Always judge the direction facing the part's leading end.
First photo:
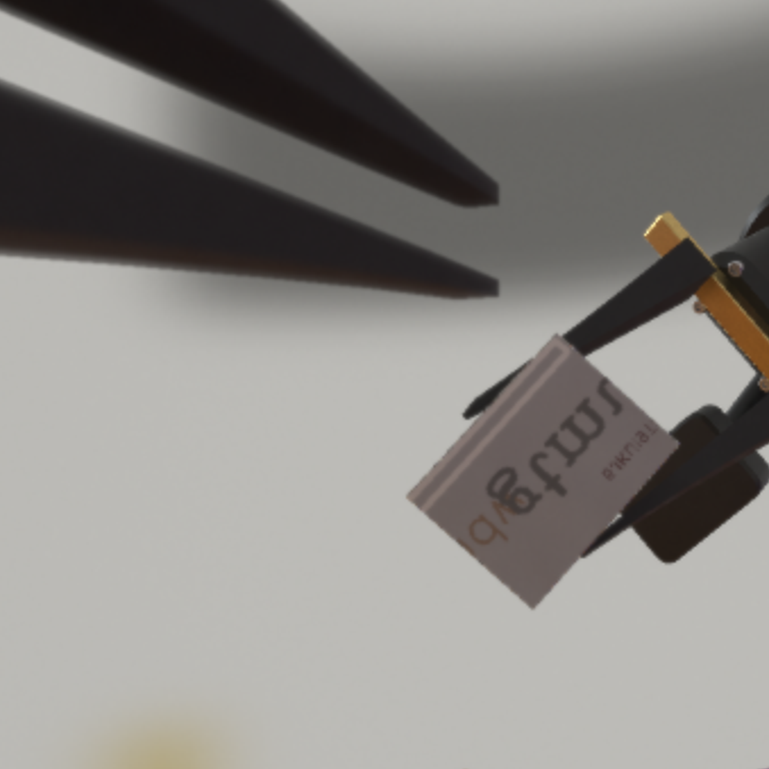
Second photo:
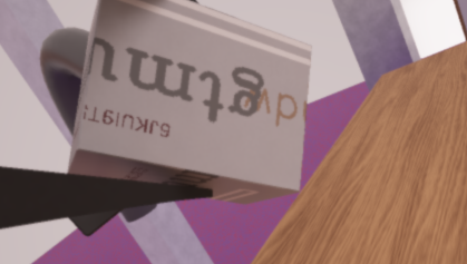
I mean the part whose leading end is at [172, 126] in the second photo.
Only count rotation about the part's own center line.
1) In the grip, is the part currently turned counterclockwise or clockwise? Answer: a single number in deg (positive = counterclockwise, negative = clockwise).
8
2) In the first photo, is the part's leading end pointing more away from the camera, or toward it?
toward
